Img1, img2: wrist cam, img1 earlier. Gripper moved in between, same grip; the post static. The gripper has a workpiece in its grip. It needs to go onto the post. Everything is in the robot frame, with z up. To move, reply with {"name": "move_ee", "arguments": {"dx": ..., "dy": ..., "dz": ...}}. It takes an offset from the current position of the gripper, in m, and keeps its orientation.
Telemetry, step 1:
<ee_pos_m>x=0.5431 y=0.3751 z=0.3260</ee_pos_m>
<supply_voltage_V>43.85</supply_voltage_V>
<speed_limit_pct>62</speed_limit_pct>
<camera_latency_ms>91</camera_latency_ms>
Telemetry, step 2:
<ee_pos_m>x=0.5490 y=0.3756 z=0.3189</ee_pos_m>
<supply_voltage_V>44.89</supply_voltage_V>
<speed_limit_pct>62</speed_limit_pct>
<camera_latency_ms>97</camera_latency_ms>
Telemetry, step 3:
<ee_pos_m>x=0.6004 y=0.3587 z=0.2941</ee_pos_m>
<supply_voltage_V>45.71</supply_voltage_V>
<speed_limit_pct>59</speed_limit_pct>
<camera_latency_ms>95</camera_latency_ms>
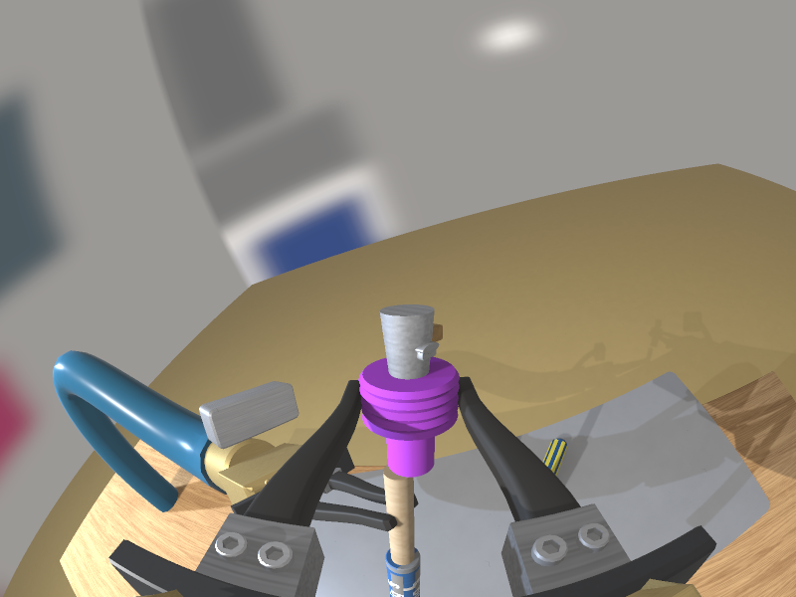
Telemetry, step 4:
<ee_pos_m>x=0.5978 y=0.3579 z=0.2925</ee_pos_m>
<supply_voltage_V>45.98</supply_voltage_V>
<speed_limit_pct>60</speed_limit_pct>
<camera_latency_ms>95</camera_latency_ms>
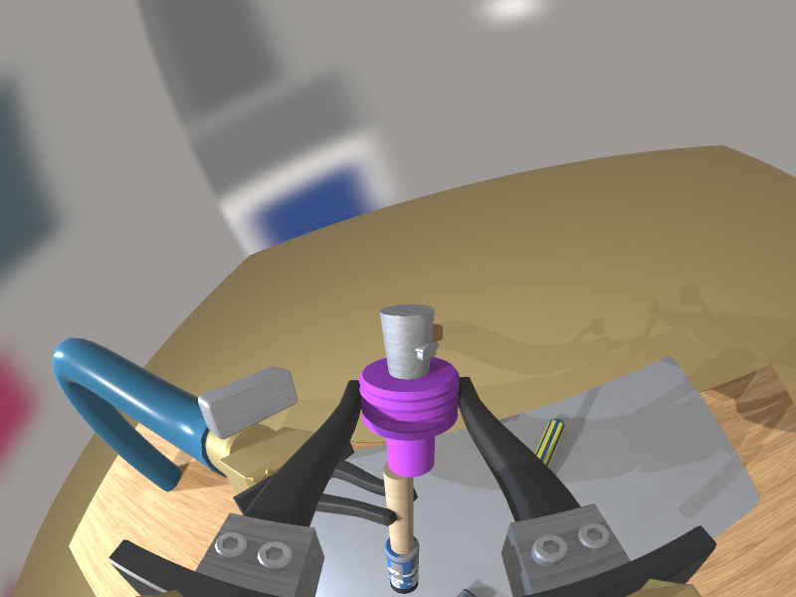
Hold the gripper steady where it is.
{"name": "move_ee", "arguments": {"dx": 0.0000, "dy": 0.0000, "dz": 0.0000}}
